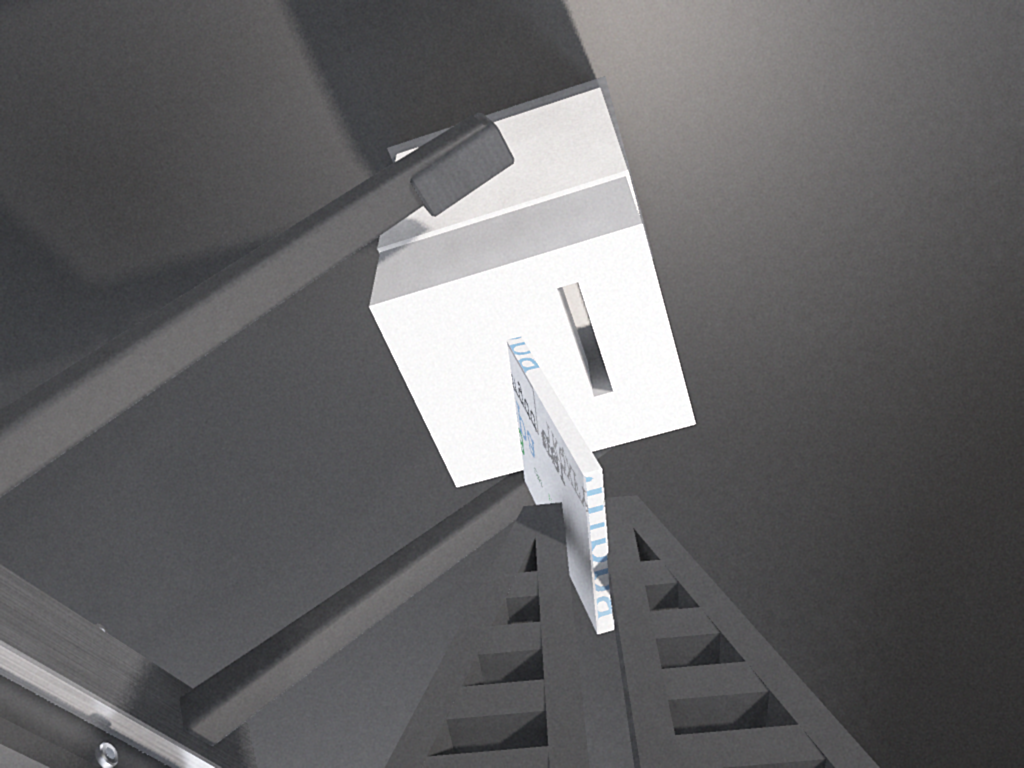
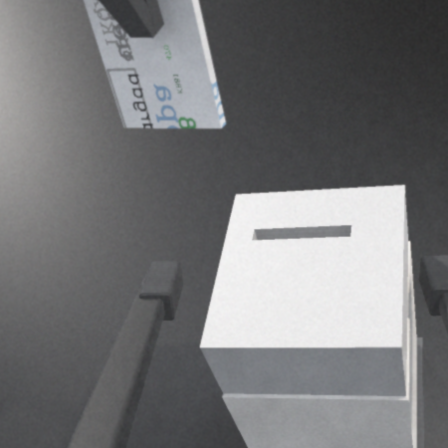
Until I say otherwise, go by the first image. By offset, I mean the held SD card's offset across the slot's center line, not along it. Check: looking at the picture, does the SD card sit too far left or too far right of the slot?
Too far left
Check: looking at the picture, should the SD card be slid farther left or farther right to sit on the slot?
Farther right
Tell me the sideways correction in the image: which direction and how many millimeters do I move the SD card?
Right, 11.5 mm
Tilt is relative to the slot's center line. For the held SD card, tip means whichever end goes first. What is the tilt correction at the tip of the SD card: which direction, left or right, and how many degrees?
Right, 14°
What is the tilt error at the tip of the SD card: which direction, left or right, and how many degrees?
Left, 14°
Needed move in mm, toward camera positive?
-17.5 mm
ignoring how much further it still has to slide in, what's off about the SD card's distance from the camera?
it's too close
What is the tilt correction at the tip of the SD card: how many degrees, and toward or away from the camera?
3° toward the camera
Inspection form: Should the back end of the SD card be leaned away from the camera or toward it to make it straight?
The back end should be leaned 3° away from the camera.
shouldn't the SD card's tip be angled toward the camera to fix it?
yes
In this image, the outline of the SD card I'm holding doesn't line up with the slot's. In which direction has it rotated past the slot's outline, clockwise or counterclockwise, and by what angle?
Clockwise, 12°.
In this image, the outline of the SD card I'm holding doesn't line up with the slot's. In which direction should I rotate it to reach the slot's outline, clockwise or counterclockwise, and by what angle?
Counterclockwise, 12°.
